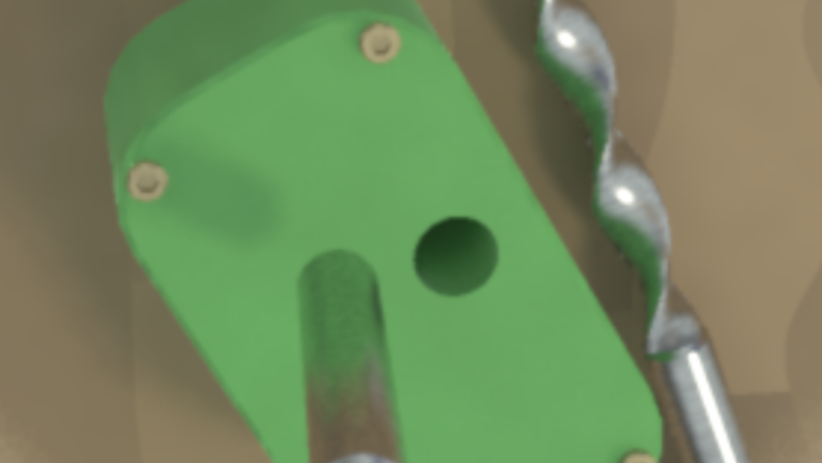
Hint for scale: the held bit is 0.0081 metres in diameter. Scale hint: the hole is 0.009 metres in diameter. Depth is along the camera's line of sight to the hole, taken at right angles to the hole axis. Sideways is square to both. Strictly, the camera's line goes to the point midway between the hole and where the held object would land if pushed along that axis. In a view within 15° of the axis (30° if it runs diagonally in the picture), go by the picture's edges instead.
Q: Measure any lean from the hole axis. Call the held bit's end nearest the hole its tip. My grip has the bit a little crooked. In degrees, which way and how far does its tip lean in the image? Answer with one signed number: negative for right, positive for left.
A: -5°
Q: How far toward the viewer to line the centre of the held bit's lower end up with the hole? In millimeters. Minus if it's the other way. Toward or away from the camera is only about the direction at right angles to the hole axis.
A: -6.5
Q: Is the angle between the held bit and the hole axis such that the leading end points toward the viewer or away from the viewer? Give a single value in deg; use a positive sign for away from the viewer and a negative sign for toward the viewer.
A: +3
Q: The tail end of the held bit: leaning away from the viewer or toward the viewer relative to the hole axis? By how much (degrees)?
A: toward, 3 degrees
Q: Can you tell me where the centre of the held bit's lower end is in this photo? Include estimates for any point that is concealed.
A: (337,284)
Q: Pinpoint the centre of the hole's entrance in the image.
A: (456,256)
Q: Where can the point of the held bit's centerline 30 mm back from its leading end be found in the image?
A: (354,430)
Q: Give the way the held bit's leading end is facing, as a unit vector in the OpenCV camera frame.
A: [0.00, -0.26, 0.96]
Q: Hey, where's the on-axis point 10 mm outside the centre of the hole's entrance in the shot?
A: (476,297)
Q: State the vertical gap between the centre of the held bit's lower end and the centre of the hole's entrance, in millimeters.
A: 8.2 mm
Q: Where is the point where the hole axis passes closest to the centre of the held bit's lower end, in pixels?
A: (473,290)
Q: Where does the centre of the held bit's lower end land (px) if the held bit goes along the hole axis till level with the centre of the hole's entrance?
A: (325,250)
